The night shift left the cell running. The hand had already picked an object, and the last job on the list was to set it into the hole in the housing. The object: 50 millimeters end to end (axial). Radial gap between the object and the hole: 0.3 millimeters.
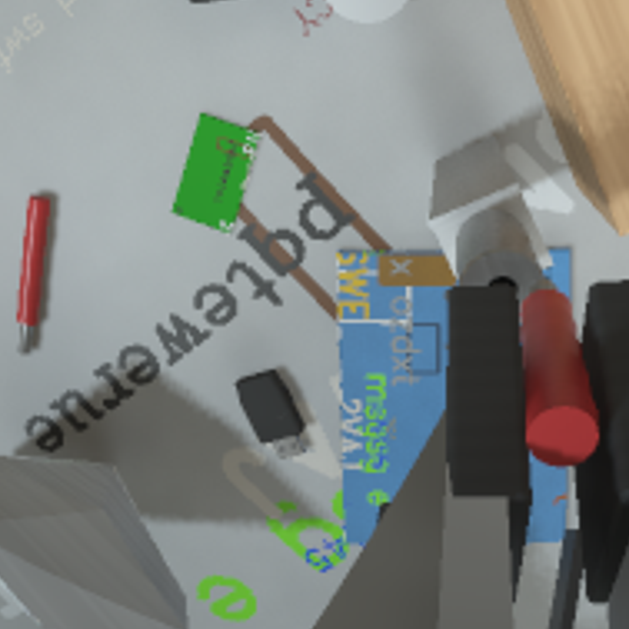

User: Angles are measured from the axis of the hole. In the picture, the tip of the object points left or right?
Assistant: right
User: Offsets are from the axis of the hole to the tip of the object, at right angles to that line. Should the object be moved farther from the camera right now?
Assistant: Yes
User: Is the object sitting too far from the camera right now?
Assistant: No
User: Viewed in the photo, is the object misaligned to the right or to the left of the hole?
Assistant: Right
